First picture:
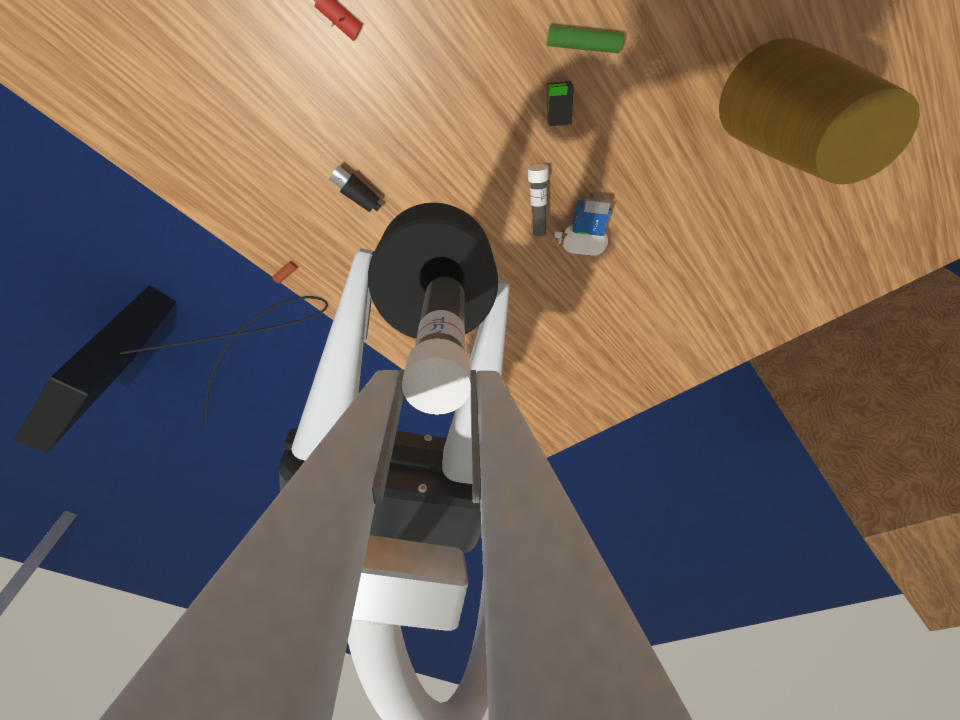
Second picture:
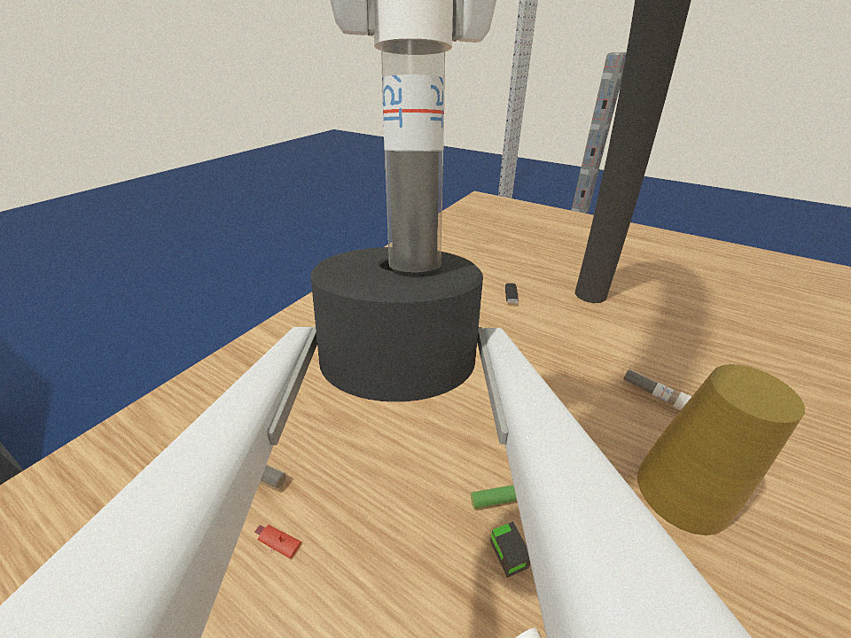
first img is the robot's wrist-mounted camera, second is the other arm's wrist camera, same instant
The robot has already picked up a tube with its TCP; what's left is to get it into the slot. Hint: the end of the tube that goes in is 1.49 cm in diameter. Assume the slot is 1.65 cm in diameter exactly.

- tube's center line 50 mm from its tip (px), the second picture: (413, 62)

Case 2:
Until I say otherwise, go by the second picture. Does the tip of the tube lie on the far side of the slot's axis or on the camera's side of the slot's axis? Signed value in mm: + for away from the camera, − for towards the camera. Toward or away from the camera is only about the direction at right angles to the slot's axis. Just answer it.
-6

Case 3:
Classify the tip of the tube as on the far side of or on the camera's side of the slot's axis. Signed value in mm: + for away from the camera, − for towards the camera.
-6
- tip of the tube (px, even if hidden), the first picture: (445, 294)

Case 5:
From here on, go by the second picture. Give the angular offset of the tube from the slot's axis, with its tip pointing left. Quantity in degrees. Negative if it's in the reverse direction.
-1
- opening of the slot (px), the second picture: (407, 263)
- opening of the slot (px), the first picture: (442, 278)
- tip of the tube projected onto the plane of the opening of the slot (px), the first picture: (445, 293)

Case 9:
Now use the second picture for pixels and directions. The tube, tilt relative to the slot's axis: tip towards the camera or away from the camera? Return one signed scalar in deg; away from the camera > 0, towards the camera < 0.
1
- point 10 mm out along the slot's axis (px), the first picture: (441, 288)
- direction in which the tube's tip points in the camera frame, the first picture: [-0.04, -0.51, 0.86]
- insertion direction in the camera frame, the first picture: [-0.07, -0.51, 0.86]
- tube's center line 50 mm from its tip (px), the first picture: (438, 361)
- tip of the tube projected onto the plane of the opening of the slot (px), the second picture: (415, 269)
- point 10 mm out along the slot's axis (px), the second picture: (407, 230)
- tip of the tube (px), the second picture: (415, 267)

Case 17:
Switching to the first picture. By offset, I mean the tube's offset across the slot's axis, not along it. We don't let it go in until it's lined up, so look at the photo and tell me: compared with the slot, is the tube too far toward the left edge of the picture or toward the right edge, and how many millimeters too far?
Toward the right edge, 1 mm

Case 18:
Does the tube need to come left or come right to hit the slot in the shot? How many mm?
Left, 1 mm
